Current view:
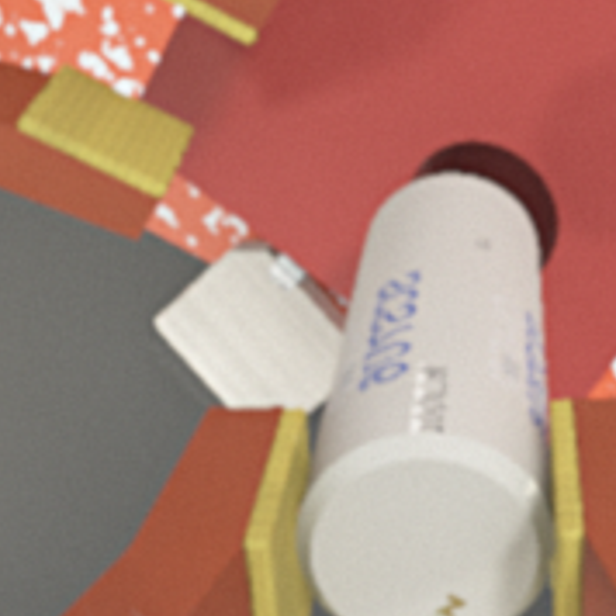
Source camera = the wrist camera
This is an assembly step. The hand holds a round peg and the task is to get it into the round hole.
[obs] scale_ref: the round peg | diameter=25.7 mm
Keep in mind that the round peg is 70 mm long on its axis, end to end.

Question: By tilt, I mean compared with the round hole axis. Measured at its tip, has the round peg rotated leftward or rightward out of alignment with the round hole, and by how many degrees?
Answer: Leftward, 18°
